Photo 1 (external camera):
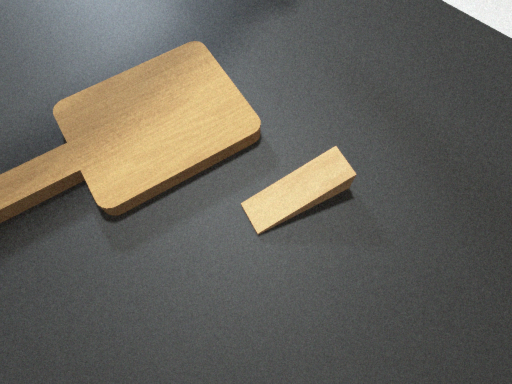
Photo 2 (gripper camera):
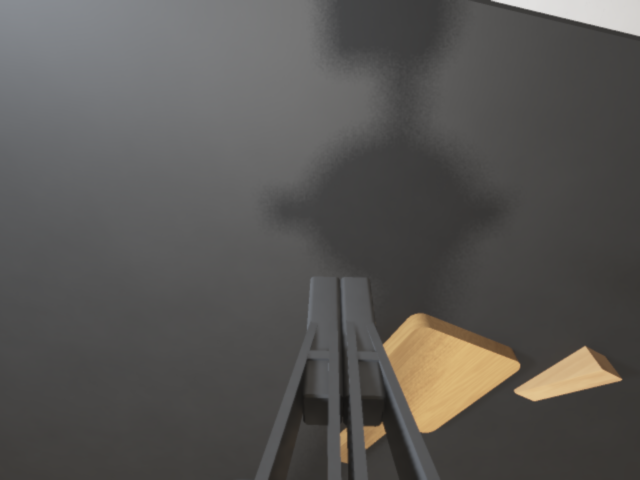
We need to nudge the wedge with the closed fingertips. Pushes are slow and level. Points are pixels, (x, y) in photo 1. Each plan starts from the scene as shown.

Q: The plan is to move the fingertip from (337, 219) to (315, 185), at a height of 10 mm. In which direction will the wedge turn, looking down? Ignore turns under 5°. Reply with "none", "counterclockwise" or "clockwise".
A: counterclockwise

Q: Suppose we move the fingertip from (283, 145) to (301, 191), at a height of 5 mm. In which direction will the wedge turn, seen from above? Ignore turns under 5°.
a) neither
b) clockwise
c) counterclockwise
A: c

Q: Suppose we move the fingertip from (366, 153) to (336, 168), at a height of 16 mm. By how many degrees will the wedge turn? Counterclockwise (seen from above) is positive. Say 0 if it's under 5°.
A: 0

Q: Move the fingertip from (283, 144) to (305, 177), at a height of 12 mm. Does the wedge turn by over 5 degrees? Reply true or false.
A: false
